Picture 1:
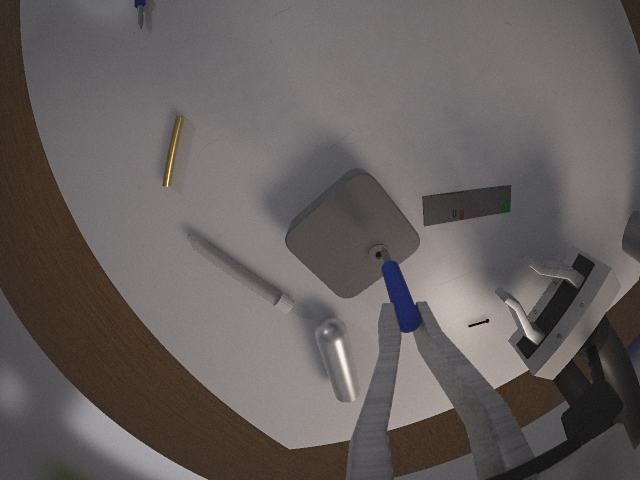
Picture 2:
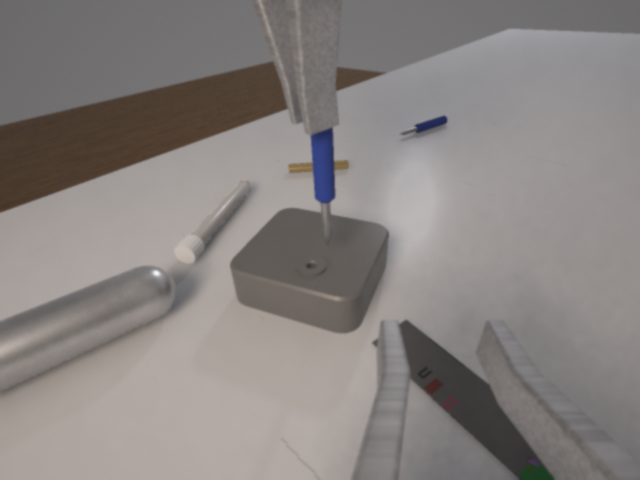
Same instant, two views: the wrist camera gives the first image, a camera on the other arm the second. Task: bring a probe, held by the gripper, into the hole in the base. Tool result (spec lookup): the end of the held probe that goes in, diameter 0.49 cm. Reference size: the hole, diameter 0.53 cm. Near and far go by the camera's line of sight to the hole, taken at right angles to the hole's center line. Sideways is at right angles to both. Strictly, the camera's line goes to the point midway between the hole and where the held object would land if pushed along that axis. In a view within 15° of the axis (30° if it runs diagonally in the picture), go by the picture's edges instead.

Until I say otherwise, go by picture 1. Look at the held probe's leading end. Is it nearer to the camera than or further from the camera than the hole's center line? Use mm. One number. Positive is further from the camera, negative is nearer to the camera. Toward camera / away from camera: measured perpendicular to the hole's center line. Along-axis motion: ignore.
-9.2

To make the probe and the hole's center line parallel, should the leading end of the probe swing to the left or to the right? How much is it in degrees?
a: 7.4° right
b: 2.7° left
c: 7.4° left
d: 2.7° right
b

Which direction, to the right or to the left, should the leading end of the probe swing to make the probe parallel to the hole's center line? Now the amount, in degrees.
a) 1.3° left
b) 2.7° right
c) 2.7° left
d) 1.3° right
c

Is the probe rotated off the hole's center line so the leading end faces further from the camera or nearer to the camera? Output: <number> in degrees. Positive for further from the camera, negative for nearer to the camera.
1.4
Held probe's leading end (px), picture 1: (382, 247)
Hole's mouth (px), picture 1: (379, 255)
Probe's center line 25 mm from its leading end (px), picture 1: (389, 264)
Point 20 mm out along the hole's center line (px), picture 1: (385, 268)
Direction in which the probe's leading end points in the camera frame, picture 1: [0.05, -0.42, 0.91]
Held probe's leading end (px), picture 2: (327, 245)
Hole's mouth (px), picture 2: (311, 264)
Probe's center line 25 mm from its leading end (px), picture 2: (325, 204)
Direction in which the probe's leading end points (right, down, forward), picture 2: [0.06, 0.85, 0.53]
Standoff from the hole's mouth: 9.0 mm
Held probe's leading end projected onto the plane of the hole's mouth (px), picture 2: (327, 258)
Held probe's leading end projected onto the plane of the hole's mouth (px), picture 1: (380, 242)

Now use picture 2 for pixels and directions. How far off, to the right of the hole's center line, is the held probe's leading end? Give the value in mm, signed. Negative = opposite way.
9.2

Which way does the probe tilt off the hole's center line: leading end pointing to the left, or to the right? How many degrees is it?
Right, 1.2°
